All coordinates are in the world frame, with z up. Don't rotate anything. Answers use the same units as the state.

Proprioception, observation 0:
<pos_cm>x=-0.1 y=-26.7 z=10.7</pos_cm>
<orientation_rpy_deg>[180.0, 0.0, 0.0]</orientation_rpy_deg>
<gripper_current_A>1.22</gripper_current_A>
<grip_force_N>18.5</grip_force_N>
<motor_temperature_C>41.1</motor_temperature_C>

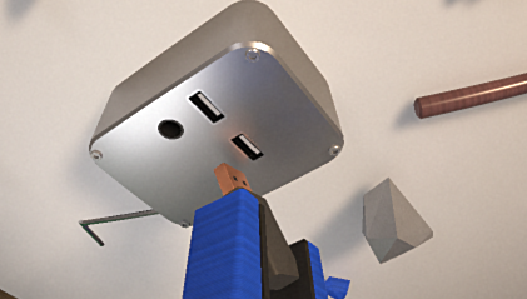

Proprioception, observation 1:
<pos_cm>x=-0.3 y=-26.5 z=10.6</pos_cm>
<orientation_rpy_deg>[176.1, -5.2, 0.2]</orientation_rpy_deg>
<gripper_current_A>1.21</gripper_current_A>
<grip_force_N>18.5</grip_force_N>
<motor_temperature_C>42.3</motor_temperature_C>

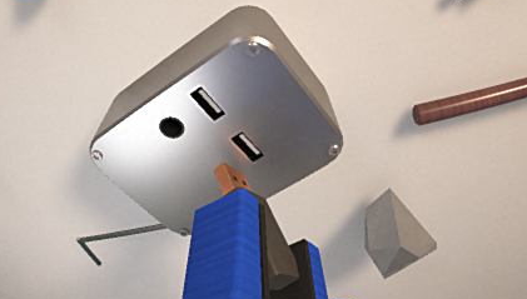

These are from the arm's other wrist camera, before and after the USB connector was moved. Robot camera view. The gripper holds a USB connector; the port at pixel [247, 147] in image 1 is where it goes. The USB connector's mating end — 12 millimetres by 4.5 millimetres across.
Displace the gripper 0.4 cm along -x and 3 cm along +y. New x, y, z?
x=-0.7 y=-23.5 z=10.6
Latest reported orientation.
[176.1, -5.2, 0.2]
